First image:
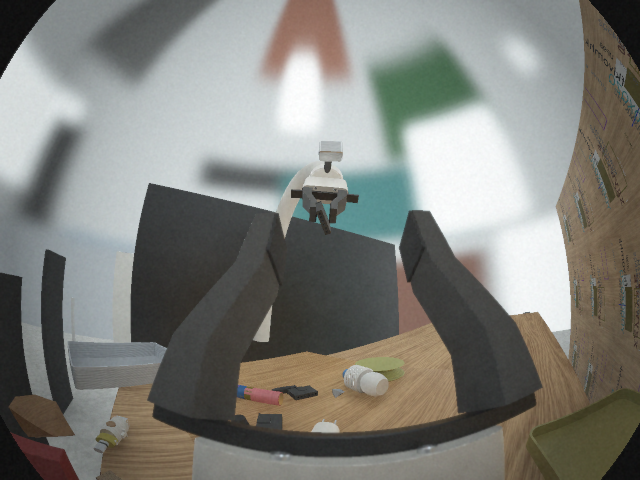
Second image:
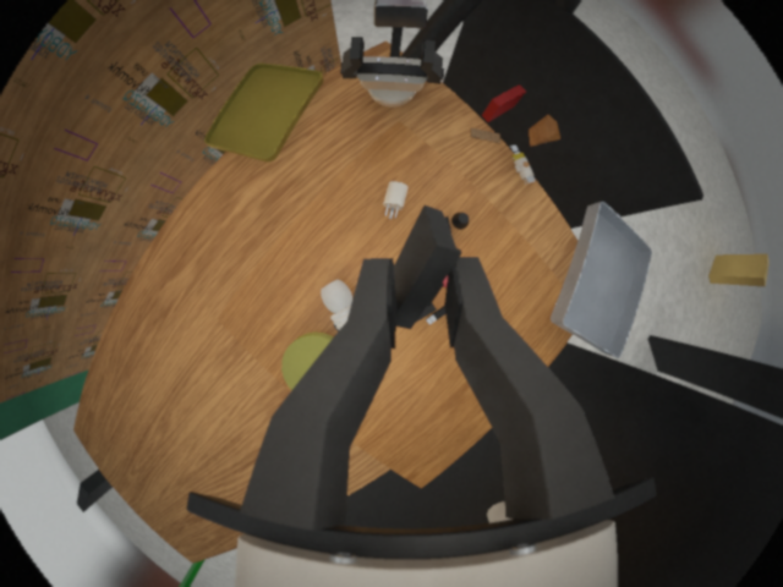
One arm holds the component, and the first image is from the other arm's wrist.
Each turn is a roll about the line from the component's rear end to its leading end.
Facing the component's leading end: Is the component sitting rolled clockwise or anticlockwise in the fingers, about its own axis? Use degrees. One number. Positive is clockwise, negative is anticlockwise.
-24
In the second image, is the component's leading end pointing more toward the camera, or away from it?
Away
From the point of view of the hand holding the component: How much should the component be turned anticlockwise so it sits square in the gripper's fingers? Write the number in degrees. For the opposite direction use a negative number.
24
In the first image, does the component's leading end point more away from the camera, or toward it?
Toward
